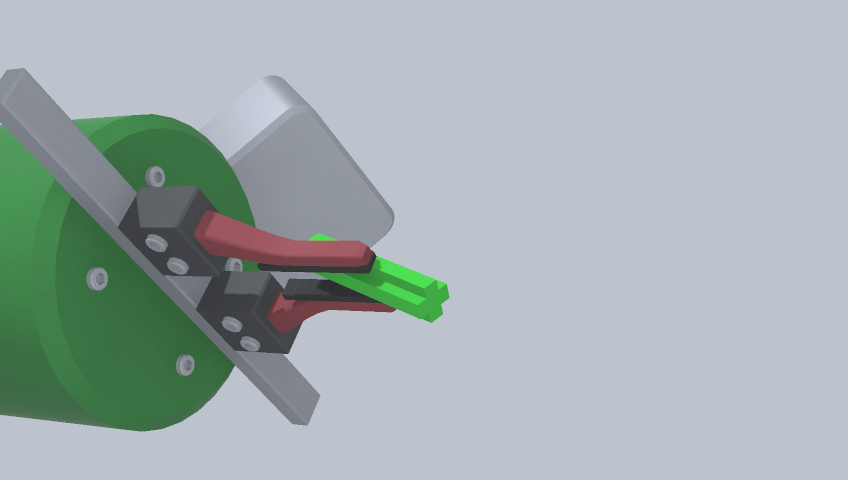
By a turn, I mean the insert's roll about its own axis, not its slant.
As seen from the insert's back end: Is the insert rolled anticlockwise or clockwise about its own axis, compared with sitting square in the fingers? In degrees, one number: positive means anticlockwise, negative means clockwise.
21

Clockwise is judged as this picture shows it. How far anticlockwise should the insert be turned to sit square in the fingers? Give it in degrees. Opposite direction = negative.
21

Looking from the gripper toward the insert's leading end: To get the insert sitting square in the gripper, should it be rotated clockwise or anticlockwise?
clockwise

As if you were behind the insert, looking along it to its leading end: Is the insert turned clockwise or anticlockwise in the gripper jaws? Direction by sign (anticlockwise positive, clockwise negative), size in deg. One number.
21
